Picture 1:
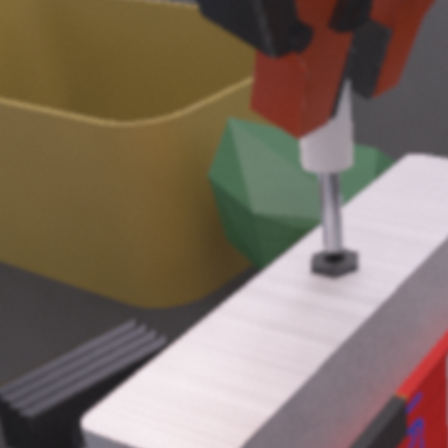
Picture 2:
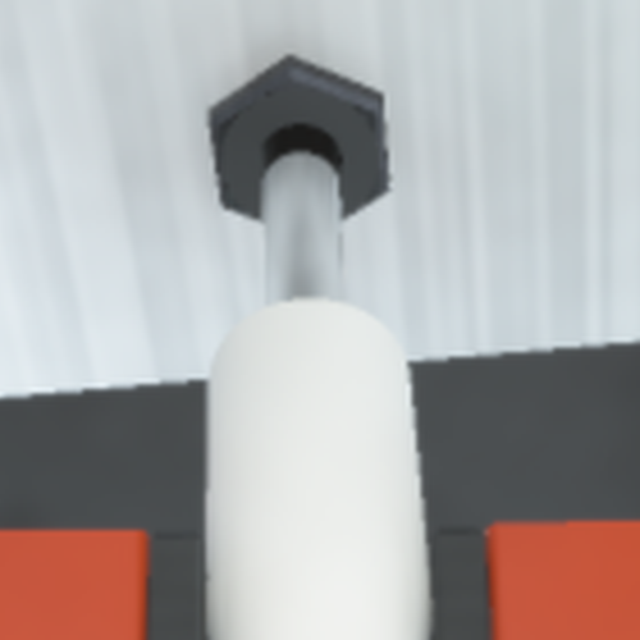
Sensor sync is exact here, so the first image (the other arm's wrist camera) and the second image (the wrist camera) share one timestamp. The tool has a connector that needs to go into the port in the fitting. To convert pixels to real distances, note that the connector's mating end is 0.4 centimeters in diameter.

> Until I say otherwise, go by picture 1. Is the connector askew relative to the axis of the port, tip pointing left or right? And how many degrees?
left, 0.4°
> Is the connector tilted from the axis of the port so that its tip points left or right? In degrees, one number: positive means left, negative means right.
+0.4
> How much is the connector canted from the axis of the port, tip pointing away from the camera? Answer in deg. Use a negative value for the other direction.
-1.0
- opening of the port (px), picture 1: (334, 258)
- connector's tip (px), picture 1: (334, 249)
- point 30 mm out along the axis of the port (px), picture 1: (322, 112)
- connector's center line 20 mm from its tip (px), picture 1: (327, 153)
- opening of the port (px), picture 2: (300, 160)
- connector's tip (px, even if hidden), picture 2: (300, 180)
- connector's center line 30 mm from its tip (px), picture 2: (316, 550)
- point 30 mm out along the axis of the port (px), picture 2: (303, 524)
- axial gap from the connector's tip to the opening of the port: 1.9 mm
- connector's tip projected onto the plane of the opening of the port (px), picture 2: (300, 161)
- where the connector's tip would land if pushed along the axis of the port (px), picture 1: (334, 258)
